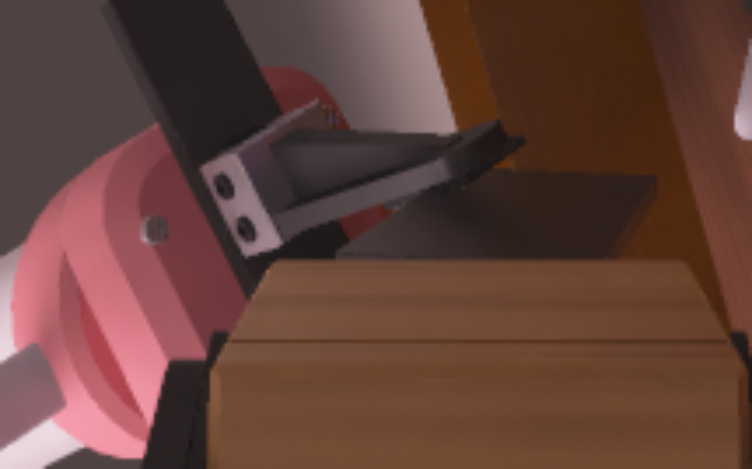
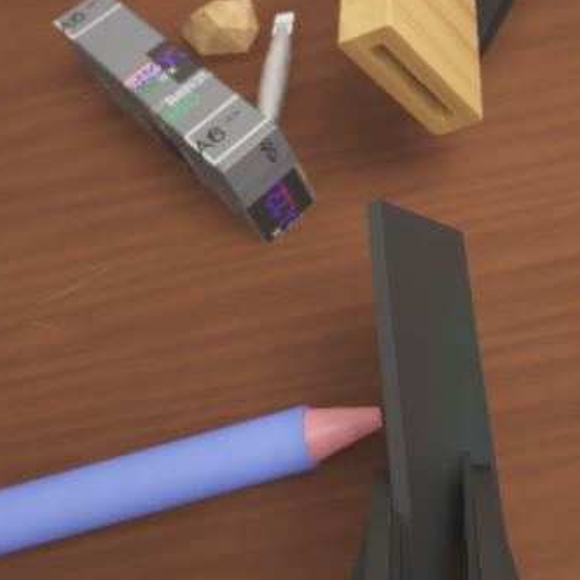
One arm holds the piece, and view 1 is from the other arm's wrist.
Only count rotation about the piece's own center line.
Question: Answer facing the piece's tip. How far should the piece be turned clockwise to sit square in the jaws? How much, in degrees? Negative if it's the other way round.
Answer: -30

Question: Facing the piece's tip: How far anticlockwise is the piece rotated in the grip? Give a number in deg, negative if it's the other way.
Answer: -30
